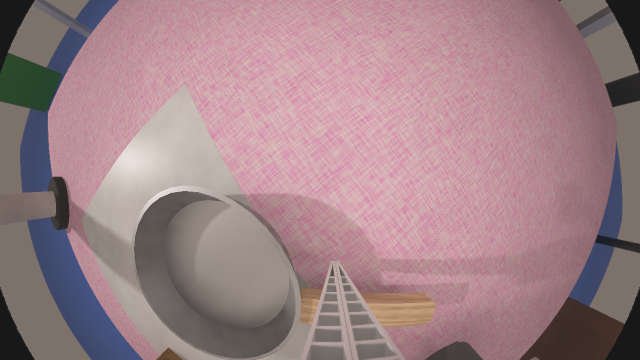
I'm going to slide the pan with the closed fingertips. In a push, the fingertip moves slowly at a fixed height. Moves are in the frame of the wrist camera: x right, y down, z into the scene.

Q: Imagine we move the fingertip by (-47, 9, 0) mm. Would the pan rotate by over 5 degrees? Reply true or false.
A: false

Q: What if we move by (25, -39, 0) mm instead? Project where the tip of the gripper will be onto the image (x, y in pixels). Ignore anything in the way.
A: (372, 210)

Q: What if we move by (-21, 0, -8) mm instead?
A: (304, 270)
